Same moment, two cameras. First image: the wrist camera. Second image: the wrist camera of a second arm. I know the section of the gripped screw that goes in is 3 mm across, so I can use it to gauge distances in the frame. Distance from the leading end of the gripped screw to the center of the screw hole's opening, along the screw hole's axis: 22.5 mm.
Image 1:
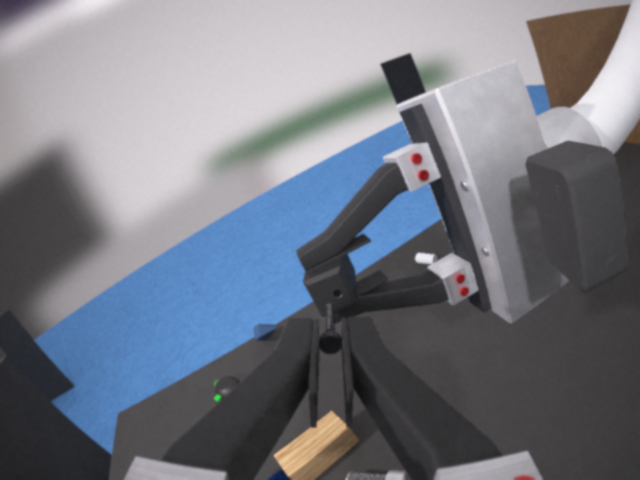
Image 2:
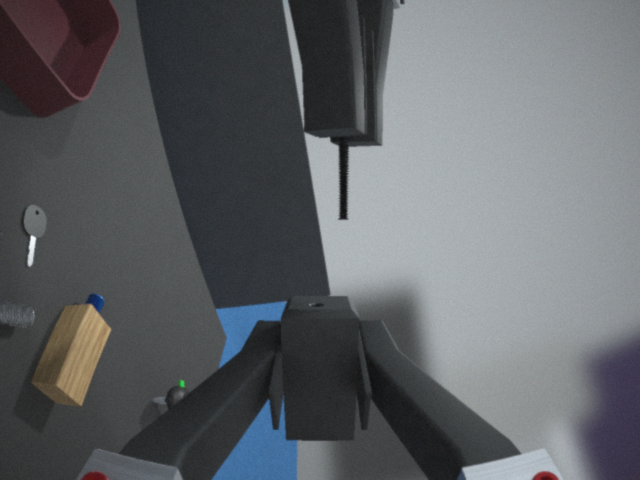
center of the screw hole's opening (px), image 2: (316,304)
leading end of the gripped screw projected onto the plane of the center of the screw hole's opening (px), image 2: (342,304)
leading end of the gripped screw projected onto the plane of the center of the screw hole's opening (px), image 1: (331,280)

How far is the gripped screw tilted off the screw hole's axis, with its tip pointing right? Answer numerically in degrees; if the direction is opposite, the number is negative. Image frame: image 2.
0
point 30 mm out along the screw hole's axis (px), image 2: (316,190)
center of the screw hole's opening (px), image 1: (337,293)
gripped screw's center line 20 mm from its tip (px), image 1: (330,336)

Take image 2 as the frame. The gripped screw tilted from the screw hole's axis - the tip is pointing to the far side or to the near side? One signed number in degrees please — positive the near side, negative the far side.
-2
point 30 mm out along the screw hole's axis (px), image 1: (337,332)
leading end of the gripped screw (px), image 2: (343,219)
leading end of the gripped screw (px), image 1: (329,306)
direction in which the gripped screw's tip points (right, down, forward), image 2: [0.00, 0.99, 0.12]
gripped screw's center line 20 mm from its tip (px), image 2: (343,142)
